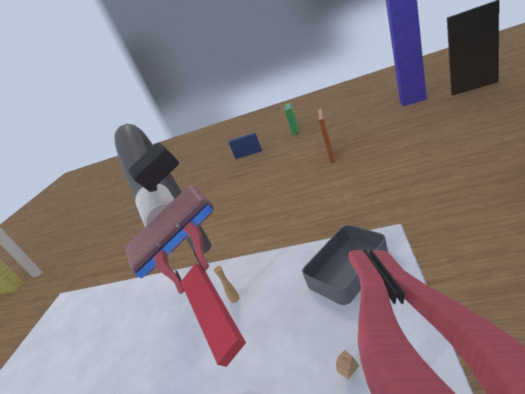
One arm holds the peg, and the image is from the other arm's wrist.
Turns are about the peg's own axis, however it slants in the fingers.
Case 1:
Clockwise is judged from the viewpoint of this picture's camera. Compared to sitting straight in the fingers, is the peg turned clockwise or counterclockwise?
Counterclockwise
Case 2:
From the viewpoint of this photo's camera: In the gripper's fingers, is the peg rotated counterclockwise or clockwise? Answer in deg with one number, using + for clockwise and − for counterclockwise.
-8
